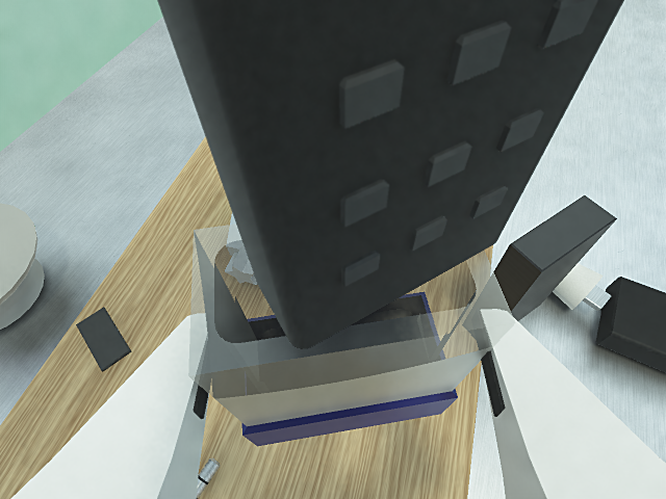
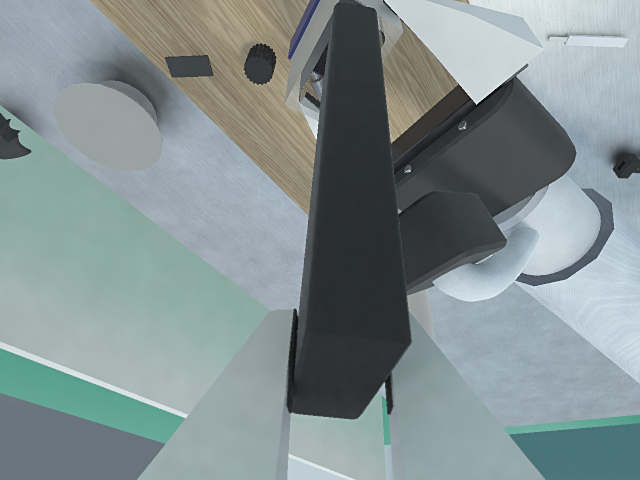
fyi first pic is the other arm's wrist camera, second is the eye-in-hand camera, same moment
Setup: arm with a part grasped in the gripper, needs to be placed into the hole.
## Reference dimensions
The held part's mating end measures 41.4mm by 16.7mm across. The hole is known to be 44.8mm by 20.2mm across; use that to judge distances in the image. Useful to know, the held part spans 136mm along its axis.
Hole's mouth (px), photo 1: [341, 272]
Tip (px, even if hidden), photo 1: [380, 258]
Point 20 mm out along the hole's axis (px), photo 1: [341, 200]
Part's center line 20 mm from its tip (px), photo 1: [391, 176]
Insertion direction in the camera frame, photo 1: [0.02, 0.54, 0.84]
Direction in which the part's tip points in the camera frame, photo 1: [0.02, 0.57, 0.82]
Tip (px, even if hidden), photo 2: [346, 58]
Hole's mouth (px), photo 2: [339, 71]
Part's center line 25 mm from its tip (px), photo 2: [345, 89]
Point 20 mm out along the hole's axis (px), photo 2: [339, 95]
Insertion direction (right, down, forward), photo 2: [0.02, -0.77, 0.64]
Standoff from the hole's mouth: 2.1 mm
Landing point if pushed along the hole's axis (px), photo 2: [346, 56]
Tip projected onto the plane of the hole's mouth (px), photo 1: [379, 264]
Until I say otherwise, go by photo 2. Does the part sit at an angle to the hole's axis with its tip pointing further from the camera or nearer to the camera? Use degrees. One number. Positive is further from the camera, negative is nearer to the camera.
1
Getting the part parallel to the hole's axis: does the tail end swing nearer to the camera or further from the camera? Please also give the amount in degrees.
Further, 1°
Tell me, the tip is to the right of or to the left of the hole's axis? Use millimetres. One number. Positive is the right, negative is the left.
3.3
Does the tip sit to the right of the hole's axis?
Yes
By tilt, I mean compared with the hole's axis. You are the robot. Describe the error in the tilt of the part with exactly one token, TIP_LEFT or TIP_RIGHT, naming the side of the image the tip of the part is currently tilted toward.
TIP_RIGHT
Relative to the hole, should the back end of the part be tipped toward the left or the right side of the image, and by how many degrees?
Toward the right side, 2 degrees
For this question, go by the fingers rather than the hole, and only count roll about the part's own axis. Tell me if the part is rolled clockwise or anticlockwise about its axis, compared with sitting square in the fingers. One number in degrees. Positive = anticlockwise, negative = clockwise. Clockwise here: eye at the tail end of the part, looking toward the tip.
-10
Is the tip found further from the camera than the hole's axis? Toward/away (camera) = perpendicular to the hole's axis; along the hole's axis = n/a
No
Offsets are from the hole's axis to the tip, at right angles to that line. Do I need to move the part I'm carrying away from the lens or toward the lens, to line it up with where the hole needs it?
I need to move it away from the lens.
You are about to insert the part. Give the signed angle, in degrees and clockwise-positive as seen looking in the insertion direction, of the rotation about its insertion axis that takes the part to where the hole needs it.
+21°
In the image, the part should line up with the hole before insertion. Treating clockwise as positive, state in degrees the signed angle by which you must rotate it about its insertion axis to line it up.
+21°
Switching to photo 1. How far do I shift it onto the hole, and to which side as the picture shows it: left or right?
6.5 mm to the left
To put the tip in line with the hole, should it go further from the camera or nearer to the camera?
Nearer
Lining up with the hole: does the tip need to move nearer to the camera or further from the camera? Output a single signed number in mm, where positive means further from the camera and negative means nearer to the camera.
-2.3
